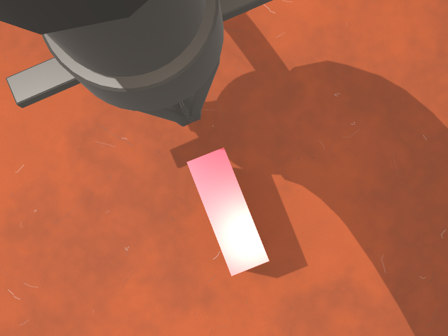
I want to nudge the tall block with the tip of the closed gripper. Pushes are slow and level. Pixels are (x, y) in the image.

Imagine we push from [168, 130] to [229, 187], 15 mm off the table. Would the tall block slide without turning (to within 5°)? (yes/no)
no
